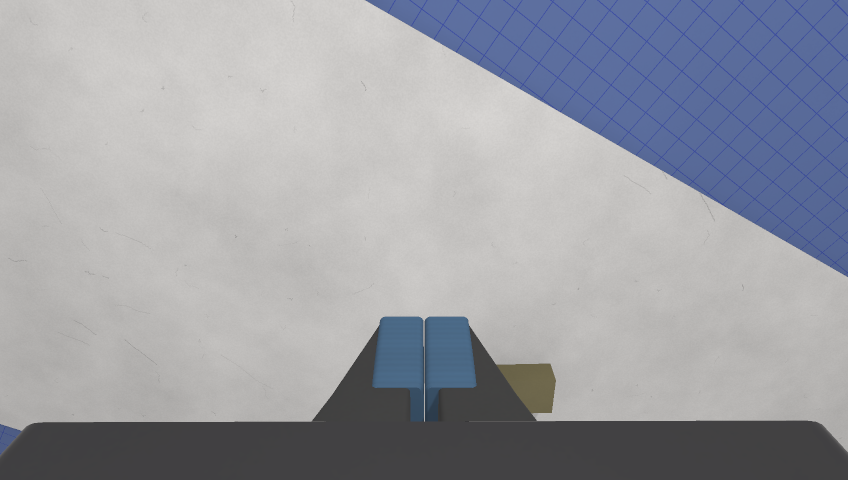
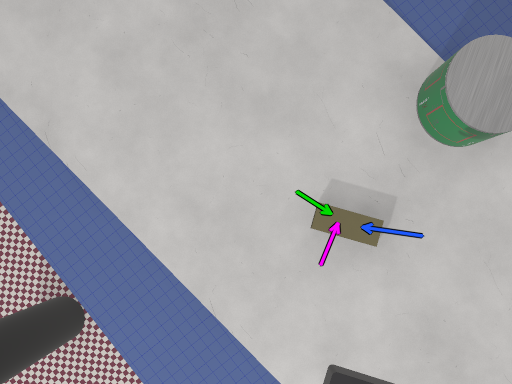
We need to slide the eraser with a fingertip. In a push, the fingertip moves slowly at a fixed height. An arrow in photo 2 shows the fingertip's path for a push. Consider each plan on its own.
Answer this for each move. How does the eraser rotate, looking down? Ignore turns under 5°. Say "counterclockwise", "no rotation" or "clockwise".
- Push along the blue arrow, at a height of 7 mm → no rotation
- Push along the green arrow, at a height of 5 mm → no rotation
